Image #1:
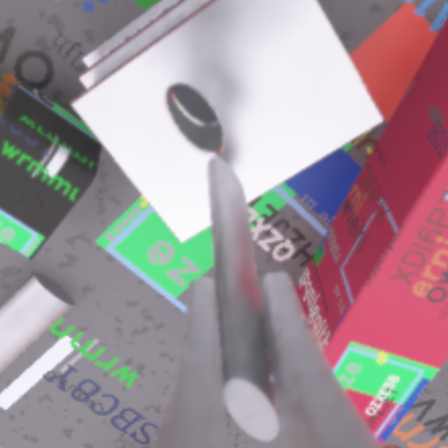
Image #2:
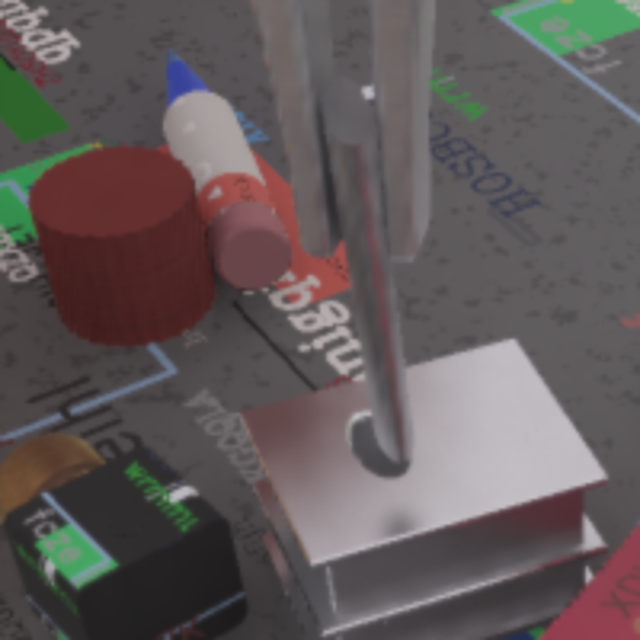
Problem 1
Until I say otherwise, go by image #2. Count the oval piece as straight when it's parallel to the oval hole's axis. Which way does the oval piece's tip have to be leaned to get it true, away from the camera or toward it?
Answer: Toward

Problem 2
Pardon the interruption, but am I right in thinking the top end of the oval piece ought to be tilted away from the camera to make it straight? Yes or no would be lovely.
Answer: Yes

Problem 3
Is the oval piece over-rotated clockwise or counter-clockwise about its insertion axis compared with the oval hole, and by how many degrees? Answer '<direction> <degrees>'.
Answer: clockwise 9

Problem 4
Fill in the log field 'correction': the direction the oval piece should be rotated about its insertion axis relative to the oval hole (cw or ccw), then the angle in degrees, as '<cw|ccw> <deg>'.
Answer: ccw 9

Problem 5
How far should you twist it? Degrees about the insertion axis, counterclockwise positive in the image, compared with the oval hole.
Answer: +9

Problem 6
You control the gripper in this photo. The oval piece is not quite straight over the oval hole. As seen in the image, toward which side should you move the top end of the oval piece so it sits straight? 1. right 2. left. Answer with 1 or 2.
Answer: 1

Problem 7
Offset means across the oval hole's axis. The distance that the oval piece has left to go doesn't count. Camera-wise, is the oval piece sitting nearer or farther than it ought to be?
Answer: nearer

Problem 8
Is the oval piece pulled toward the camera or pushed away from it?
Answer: pulled

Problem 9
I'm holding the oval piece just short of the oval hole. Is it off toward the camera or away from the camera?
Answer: It's off toward the camera.

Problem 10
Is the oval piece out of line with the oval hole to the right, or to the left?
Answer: right

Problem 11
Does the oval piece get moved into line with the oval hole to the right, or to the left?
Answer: left

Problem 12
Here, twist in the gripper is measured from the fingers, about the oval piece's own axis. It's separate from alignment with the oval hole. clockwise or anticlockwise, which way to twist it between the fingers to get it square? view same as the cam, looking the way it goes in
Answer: clockwise

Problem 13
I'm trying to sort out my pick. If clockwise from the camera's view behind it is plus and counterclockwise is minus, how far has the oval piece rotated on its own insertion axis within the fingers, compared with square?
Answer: -21°
